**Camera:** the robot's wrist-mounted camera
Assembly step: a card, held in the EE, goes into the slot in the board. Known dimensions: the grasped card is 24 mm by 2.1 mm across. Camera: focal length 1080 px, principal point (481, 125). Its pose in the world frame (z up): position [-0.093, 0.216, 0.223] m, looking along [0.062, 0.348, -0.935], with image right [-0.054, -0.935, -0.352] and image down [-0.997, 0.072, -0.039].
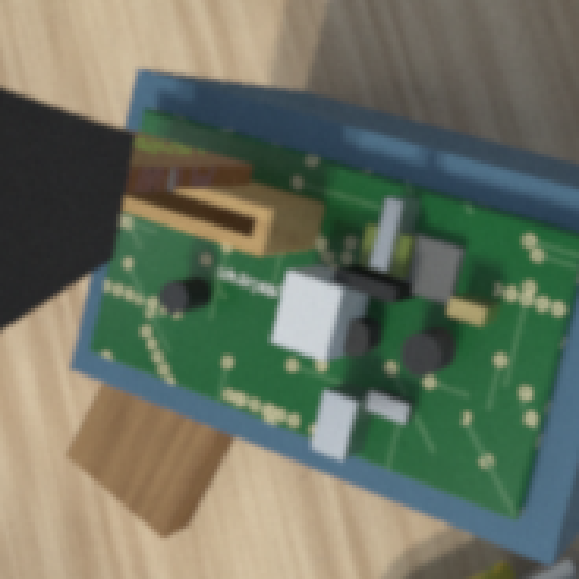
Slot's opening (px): (177, 203)
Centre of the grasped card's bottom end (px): (149, 145)
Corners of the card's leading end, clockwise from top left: (56, 108), (253, 165), (249, 185), (51, 127)
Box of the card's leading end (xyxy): [51, 108, 253, 185]
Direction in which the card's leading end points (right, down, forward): [0.28, 0.03, 0.96]
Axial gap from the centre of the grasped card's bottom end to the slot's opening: 28.8 mm
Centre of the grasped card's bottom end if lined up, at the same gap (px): (13, 210)
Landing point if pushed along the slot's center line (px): (294, 150)

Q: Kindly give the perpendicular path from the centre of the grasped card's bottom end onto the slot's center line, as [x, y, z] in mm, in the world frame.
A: [-5.8, 18.1, 0.0]

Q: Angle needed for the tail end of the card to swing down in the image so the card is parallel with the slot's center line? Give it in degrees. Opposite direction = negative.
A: -1

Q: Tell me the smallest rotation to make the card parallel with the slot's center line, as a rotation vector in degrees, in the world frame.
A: [-4, 1, 0]

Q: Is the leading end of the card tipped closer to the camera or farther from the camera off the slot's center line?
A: Farther

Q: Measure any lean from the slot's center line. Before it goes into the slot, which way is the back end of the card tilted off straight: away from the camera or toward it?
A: The back end is tilted 4° toward the camera.

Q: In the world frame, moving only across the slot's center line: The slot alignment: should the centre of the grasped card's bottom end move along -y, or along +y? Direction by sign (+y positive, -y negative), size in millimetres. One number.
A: 18.1

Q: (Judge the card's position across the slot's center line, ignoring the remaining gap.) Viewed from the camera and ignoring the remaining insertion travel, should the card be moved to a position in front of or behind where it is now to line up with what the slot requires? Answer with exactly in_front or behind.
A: behind

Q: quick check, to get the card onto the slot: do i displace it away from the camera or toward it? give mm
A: away from the camera, 17.8 mm

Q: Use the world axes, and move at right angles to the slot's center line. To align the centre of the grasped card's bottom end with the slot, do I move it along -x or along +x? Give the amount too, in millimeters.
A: -x, 5.8 mm
